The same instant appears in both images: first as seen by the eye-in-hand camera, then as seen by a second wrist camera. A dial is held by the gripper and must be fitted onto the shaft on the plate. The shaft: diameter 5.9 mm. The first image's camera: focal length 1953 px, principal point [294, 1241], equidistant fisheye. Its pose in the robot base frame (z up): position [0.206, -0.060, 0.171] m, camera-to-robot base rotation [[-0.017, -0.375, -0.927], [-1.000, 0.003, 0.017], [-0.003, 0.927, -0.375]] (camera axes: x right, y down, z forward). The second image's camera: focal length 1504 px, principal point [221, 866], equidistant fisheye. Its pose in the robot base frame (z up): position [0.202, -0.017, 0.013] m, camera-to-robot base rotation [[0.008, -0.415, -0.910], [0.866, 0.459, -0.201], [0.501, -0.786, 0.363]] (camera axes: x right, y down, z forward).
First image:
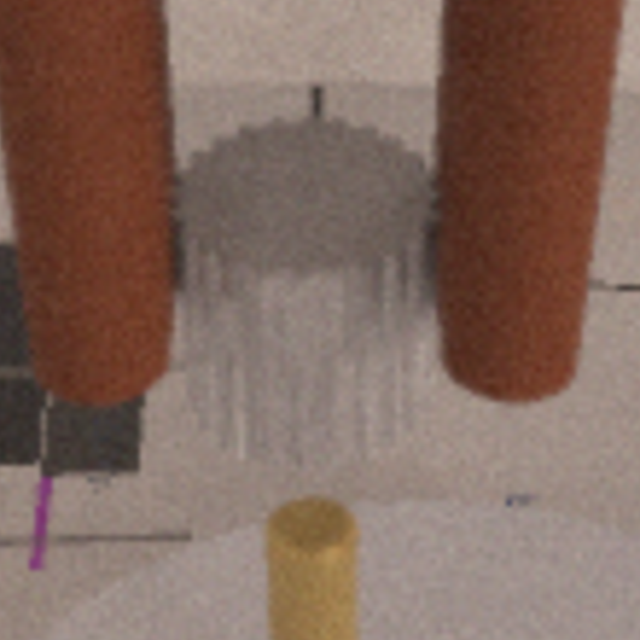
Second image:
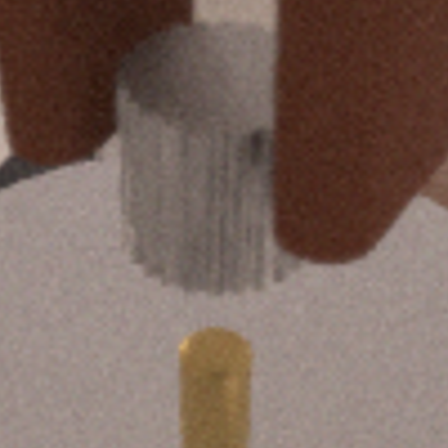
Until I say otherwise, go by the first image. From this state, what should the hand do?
It's lined up and straight, so slide it straight on.
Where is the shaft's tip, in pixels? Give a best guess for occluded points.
[311, 523]
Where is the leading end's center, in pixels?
[309, 384]
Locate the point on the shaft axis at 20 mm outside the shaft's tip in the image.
[308, 281]
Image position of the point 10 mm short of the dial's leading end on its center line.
[306, 256]
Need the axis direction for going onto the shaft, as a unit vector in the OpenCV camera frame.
[0.02, 0.37, 0.93]
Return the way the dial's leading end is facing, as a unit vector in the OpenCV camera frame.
[0.02, 0.35, 0.94]
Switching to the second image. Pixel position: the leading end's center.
[217, 233]
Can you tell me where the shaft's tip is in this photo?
[215, 347]
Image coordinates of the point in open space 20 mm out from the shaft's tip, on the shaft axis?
[217, 153]
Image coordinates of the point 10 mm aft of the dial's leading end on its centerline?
[221, 126]
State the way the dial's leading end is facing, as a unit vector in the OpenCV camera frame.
[-0.03, 0.43, 0.90]
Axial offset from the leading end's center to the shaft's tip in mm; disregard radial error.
12.2 mm
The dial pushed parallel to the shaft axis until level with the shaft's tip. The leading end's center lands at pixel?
[216, 346]
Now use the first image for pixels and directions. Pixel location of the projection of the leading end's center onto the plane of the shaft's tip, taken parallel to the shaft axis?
[311, 525]
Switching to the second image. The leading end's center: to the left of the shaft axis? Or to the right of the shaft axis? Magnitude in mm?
0.1 mm right
